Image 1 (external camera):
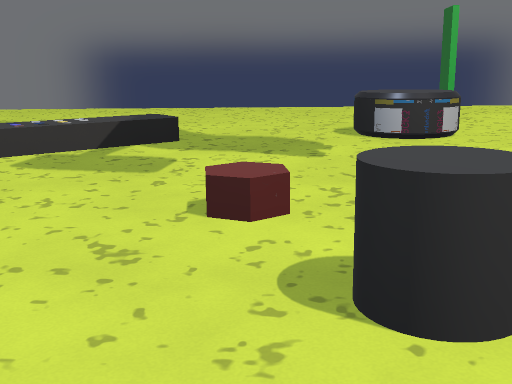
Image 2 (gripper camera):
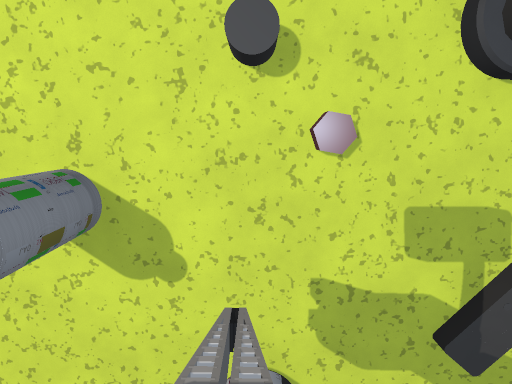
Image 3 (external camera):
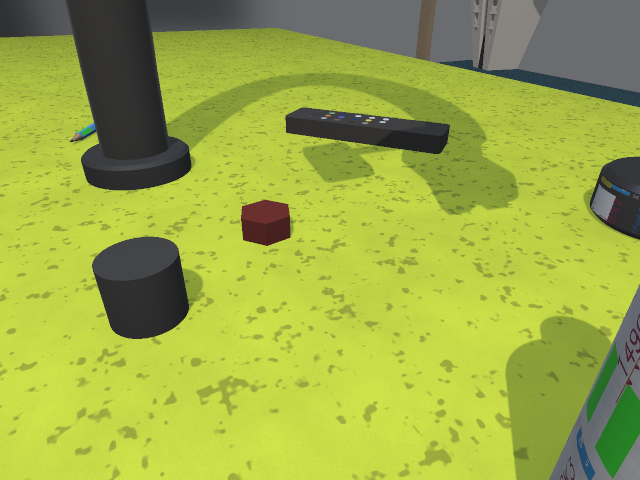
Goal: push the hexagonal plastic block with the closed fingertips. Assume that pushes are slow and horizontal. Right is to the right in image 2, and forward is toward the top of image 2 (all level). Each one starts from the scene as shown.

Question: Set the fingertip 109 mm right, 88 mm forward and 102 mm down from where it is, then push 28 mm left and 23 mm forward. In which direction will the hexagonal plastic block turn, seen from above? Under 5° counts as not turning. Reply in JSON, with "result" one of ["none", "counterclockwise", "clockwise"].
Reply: {"result": "counterclockwise"}

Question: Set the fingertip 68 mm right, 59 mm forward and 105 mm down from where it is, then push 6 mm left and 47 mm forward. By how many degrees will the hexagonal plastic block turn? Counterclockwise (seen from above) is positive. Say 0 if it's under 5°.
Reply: -30

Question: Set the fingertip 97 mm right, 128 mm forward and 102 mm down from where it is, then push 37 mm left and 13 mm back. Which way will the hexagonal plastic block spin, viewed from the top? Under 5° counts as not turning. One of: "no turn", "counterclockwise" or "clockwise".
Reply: counterclockwise

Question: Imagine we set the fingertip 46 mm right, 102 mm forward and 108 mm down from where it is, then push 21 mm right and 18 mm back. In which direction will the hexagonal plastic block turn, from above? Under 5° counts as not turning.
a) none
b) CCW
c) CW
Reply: b

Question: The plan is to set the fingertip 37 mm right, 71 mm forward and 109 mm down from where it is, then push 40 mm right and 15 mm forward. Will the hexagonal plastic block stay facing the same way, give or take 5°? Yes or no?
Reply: No
